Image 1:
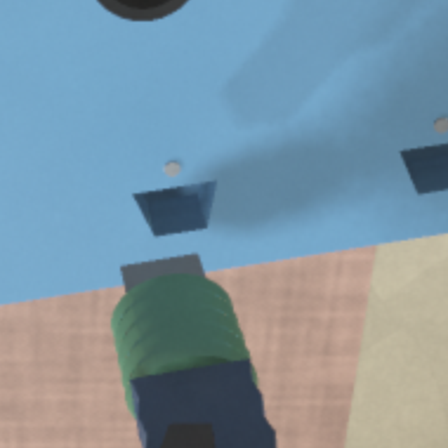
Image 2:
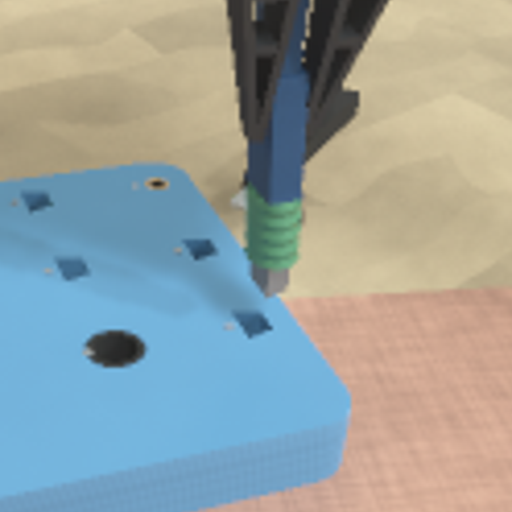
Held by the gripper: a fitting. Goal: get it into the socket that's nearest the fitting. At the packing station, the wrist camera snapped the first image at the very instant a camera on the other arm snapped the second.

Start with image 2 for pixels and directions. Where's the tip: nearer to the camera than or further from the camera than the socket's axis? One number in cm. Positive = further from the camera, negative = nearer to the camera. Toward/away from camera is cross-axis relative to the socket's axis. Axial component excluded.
-0.28

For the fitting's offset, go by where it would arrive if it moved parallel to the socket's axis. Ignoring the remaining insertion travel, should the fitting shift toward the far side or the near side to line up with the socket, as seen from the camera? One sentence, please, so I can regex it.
It should shift toward the far side.

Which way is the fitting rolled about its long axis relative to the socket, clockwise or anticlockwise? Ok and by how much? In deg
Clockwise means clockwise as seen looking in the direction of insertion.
0 degrees

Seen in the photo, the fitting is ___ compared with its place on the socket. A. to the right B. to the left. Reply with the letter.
A

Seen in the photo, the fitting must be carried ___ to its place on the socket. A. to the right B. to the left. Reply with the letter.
B

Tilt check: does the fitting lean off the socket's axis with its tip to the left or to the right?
Right
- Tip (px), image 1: (161, 279)
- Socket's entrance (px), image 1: (177, 210)
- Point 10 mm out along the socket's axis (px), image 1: (188, 253)
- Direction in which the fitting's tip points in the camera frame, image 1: [-0.06, -0.37, 0.93]
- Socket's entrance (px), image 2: (253, 322)
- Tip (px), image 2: (270, 285)
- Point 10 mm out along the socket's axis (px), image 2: (257, 287)
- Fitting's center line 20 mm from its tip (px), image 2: (273, 207)
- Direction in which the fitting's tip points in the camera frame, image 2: [0.00, 0.79, 0.61]
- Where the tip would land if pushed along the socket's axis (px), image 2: (265, 331)
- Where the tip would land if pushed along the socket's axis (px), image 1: (149, 223)

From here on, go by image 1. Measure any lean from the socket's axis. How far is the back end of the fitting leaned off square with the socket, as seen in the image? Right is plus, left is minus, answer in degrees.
2°

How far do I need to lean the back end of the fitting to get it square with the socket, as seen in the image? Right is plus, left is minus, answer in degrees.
-2°

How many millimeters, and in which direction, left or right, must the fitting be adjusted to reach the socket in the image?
3.9 mm, right

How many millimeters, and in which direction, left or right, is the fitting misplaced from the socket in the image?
3.9 mm, left
